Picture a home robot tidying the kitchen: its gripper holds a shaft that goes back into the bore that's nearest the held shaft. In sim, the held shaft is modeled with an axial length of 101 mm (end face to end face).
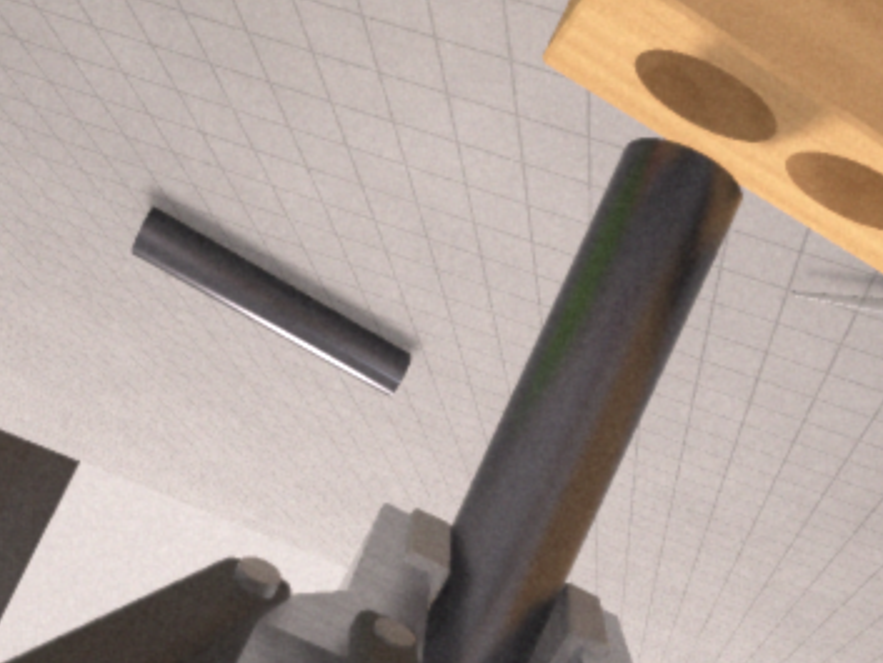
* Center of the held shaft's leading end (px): (682, 176)
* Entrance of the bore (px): (705, 97)
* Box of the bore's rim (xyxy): [634, 49, 777, 142]
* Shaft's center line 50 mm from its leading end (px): (530, 507)
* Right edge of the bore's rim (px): (774, 134)
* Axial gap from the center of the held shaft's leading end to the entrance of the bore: 8.8 mm
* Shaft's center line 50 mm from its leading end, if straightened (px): (516, 501)
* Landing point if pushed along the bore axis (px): (713, 115)
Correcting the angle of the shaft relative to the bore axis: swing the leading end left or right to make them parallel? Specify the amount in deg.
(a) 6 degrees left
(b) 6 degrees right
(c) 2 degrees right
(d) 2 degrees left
c
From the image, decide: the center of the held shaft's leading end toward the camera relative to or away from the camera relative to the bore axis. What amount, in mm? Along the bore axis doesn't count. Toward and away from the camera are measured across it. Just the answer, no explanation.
Away, 4.1 mm
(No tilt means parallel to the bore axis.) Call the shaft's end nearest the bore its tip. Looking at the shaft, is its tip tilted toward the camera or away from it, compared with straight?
away
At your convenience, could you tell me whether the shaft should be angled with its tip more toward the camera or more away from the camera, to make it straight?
Toward
